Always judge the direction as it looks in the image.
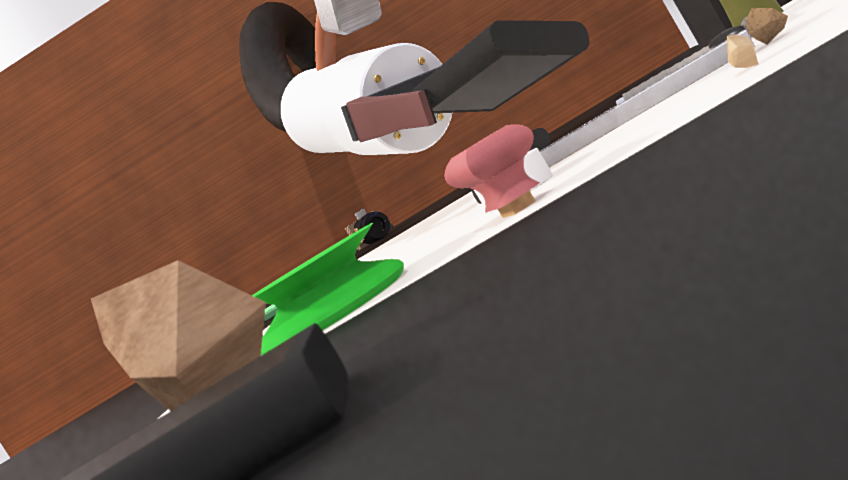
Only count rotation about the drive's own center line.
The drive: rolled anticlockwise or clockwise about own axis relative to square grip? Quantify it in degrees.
clockwise, 19°
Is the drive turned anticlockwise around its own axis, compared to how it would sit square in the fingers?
no
